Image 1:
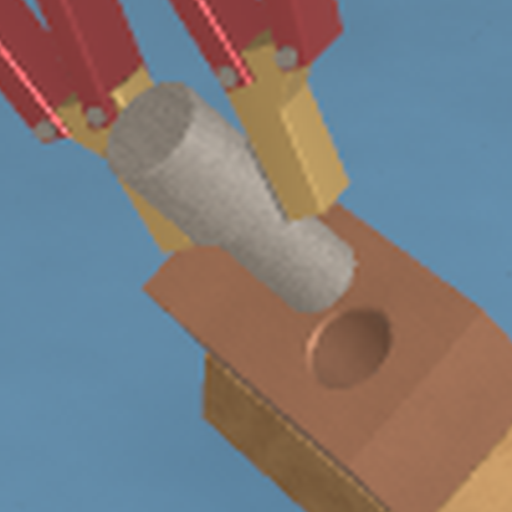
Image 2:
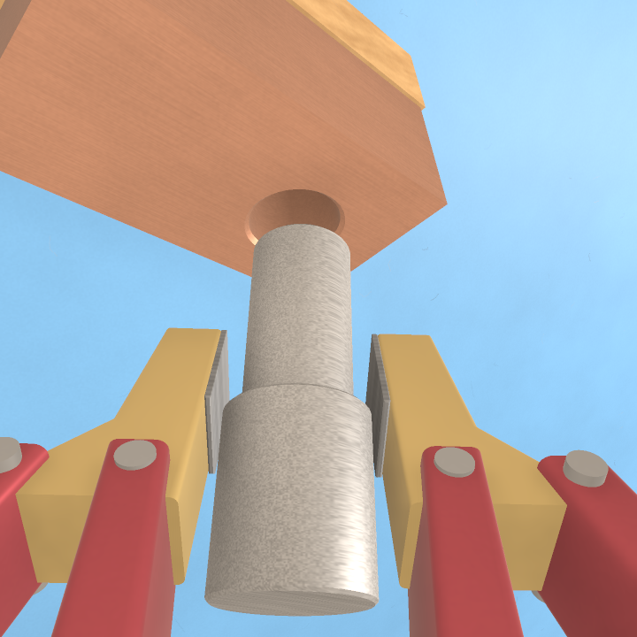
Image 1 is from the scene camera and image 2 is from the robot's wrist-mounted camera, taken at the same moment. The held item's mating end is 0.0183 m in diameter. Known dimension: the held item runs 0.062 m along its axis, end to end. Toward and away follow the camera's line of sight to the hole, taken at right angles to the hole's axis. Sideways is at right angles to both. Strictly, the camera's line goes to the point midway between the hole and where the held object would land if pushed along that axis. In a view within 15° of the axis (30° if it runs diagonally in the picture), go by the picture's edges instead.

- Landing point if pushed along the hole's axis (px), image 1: [354, 312]
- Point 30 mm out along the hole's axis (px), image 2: [307, 346]

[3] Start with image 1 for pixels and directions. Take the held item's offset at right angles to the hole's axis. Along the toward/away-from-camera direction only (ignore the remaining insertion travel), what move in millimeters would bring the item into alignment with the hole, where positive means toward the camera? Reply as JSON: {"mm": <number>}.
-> {"mm": 6.0}

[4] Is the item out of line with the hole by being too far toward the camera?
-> No

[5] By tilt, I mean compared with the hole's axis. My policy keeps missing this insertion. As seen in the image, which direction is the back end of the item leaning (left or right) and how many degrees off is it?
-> Left, 4 degrees

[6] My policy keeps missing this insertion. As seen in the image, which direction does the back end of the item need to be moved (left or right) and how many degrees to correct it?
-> Right, 4 degrees
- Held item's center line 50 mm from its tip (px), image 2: [294, 517]
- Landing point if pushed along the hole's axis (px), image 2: [296, 197]
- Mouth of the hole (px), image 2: [295, 225]
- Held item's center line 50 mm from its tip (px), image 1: [184, 158]
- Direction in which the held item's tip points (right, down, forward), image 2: [0.01, -0.84, 0.54]
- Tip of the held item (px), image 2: [302, 251]
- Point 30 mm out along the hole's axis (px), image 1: [280, 274]
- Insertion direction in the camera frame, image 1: [0.57, 0.62, 0.54]
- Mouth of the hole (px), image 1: [348, 345]
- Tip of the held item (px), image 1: [323, 279]
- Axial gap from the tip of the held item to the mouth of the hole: 14.0 mm

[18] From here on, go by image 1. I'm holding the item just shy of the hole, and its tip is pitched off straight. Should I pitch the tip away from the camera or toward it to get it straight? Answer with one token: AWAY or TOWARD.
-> AWAY

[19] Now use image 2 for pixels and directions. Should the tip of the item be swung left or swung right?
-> It should be swung left.

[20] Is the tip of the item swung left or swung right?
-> It's swung right.
